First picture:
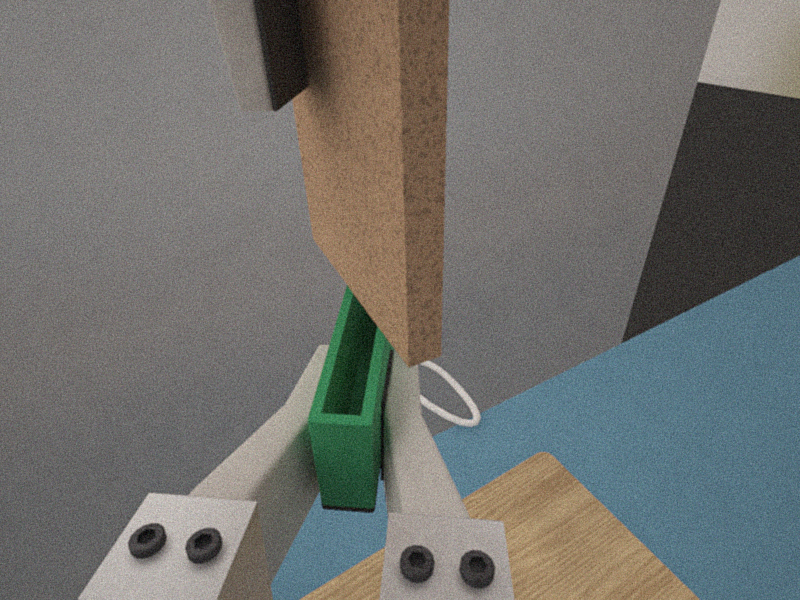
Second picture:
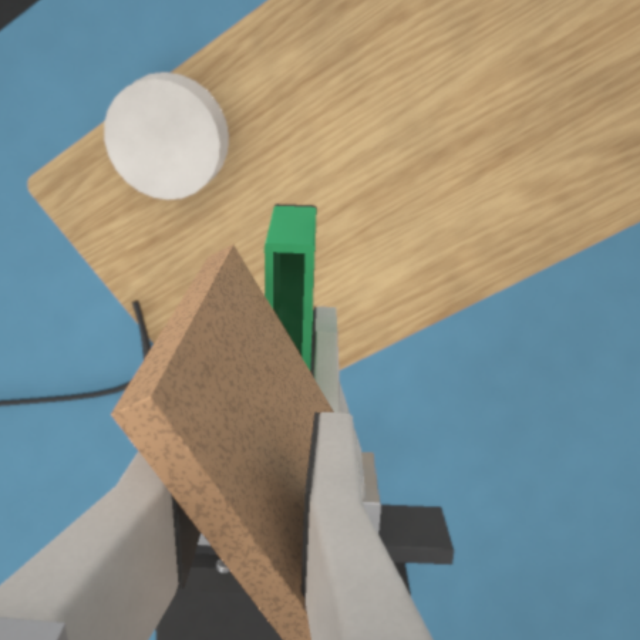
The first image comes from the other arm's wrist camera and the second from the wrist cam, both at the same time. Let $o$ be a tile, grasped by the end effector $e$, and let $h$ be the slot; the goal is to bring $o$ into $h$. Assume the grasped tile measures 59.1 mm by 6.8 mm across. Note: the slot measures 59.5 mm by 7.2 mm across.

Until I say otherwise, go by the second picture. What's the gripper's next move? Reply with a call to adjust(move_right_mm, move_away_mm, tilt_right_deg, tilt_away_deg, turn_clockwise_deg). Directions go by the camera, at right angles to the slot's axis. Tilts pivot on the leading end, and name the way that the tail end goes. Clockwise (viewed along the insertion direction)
adjust(0.8, 4.8, 3, 2, 30)
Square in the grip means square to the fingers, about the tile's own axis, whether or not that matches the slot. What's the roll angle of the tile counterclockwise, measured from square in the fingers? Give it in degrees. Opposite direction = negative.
30
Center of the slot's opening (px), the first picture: (364, 311)
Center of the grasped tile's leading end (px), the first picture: (364, 286)
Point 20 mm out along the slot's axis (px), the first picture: (360, 233)
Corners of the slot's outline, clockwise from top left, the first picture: (366, 245), (391, 246), (361, 415), (320, 413)
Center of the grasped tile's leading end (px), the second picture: (285, 355)
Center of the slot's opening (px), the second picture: (287, 365)
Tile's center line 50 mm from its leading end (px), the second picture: (254, 493)
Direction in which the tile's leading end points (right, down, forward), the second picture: [0.07, -0.45, 0.89]
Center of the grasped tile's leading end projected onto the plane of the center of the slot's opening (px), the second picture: (285, 348)
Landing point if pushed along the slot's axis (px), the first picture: (365, 298)
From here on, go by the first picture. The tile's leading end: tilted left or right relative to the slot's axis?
Right
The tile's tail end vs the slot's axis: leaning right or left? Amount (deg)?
Left, 2°
